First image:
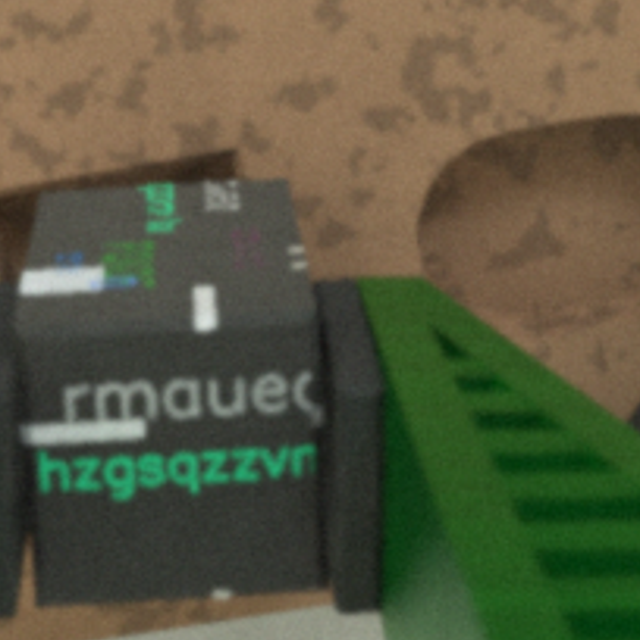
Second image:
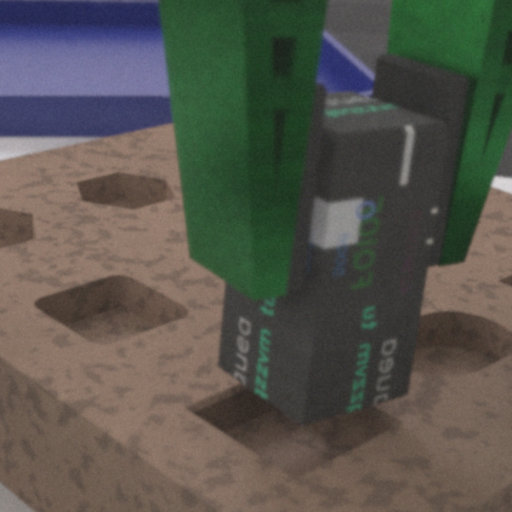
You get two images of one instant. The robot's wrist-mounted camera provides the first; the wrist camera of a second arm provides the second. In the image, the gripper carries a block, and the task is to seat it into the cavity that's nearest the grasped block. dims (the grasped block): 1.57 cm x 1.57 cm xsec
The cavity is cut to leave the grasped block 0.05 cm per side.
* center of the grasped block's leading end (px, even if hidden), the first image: (171, 301)
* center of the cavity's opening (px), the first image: (130, 301)
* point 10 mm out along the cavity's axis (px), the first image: (120, 348)
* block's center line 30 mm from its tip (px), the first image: (173, 449)
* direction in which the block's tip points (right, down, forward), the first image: [-0.02, -0.28, 0.96]
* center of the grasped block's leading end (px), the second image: (311, 384)
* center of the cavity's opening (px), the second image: (293, 414)
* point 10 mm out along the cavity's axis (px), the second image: (301, 338)
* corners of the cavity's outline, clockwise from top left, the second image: (191, 408), (292, 364), (396, 421), (295, 474)
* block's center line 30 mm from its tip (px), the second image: (342, 133)
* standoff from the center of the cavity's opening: 0.29 cm
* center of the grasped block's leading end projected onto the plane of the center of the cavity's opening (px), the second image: (309, 405)
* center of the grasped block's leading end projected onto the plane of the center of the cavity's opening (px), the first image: (173, 288)
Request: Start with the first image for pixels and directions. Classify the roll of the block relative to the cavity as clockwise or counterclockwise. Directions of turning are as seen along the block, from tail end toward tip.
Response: clockwise
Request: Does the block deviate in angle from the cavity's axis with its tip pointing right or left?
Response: left
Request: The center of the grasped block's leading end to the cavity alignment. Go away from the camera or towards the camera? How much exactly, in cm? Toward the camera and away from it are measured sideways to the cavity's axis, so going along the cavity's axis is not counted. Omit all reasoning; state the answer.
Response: away, 0.14 cm
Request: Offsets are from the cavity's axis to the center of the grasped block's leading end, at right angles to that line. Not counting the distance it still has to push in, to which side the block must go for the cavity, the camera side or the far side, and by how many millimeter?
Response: To the far side, 1.4 mm.
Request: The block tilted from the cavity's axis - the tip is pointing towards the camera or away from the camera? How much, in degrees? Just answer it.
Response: away, 2 degrees
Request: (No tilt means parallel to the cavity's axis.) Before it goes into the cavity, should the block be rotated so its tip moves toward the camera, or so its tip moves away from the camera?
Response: It should be rotated so its tip moves toward the camera.
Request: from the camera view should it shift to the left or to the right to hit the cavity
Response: to the left
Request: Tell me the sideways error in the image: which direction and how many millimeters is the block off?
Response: Right, 2.6 mm
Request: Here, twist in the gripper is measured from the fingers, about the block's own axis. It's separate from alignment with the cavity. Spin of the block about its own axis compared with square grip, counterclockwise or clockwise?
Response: counterclockwise
